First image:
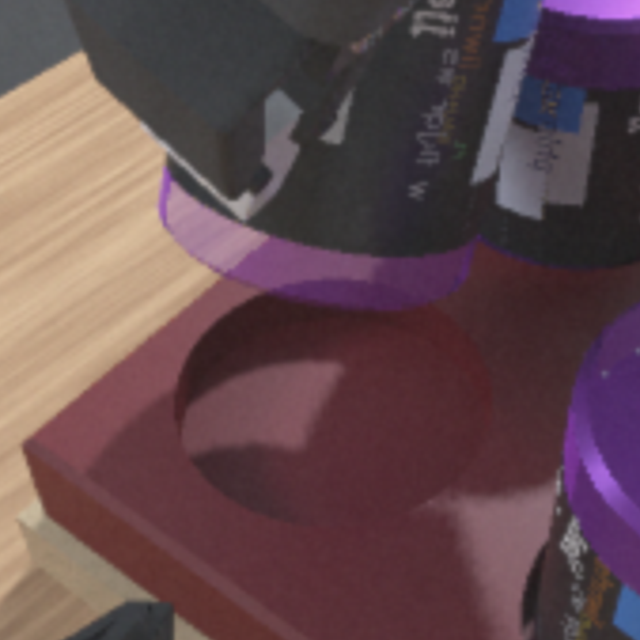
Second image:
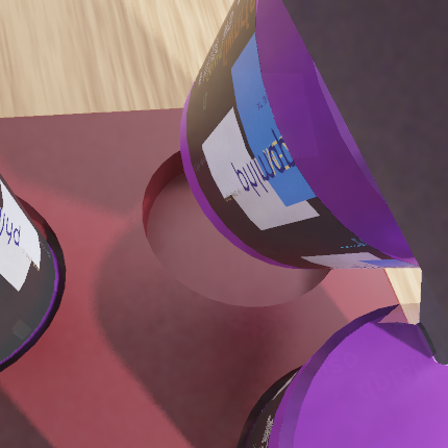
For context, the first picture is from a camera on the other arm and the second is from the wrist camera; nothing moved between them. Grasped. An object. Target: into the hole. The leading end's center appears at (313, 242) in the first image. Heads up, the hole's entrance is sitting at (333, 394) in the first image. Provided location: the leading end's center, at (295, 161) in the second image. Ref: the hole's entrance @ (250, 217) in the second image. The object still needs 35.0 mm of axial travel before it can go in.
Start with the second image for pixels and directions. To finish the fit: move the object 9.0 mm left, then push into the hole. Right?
No. Swing the object's top 16° left and 21° away from the camera, pivoting on its leading end. Then make that move, and slide it straight in.
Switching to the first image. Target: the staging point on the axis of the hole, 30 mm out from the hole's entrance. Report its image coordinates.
(329, 293)
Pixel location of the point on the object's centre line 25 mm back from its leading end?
(341, 115)
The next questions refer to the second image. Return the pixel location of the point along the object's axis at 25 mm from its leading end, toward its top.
(337, 138)
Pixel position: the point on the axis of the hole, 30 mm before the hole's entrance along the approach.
(260, 162)
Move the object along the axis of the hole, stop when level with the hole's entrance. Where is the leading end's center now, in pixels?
(276, 225)
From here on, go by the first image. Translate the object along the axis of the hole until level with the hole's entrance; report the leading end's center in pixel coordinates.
(319, 362)
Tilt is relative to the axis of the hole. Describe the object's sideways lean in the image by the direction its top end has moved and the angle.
Right, 14°
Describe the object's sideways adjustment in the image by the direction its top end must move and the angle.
Left, 14°
